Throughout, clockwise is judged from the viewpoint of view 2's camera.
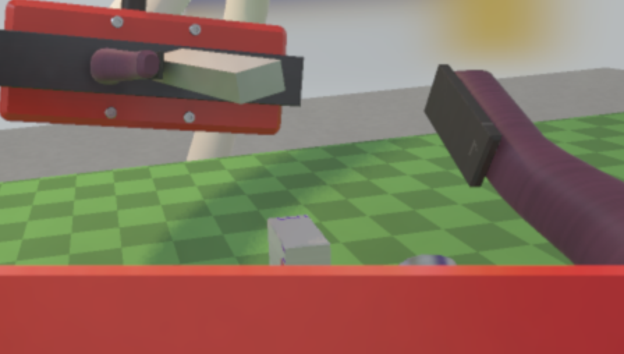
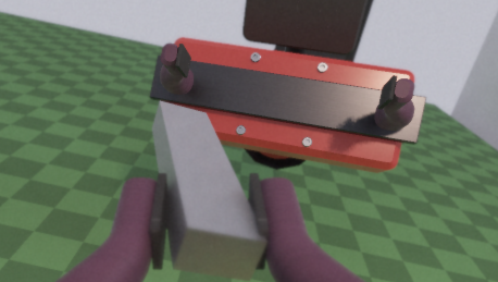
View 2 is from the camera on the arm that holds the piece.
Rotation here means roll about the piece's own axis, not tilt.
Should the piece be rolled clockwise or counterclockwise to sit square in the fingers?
Counterclockwise
